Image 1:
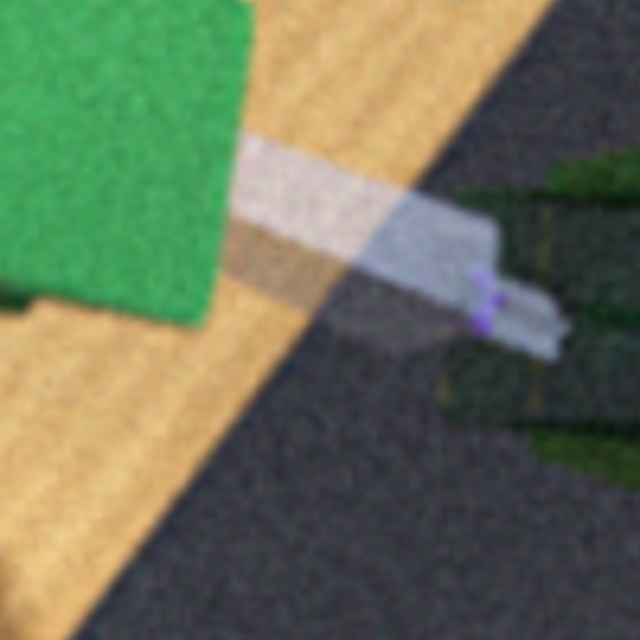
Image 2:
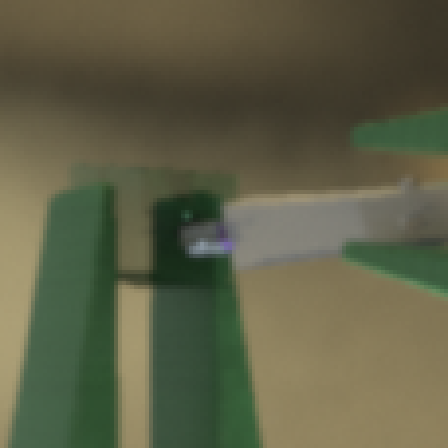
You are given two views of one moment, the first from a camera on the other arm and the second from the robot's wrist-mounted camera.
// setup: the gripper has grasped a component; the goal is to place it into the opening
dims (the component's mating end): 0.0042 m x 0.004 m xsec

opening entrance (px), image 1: (546, 312)
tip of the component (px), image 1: (546, 333)
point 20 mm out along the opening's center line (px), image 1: (371, 303)
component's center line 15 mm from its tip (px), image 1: (394, 270)
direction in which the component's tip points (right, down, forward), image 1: [0.72, 0.24, 0.65]
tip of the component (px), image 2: (188, 238)
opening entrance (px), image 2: (189, 229)
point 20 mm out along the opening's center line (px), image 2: (273, 241)
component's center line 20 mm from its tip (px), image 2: (299, 227)
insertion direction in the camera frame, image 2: [-0.54, -0.08, 0.84]
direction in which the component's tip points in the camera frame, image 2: [-0.73, 0.08, 0.68]
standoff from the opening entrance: 1.8 mm
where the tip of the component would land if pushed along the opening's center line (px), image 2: (181, 237)
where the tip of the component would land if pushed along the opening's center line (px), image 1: (560, 333)
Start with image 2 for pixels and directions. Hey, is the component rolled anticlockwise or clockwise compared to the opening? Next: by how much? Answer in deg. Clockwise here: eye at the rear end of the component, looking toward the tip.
Hard to tell from this view: probably between 5 degrees clockwise and 23 degrees anticlockwise. A closer look or another angle would help.
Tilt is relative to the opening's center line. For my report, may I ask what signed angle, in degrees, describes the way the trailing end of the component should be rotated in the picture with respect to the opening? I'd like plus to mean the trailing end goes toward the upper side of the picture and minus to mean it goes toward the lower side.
-10°
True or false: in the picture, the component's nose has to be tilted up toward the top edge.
True
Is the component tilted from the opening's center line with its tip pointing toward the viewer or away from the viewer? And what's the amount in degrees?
13 degrees toward
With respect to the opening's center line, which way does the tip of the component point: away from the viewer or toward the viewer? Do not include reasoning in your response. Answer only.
toward
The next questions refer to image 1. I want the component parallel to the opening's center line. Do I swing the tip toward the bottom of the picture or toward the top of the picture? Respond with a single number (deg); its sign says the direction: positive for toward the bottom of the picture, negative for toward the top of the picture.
-13
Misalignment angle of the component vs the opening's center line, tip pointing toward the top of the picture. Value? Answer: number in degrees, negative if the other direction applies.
-13
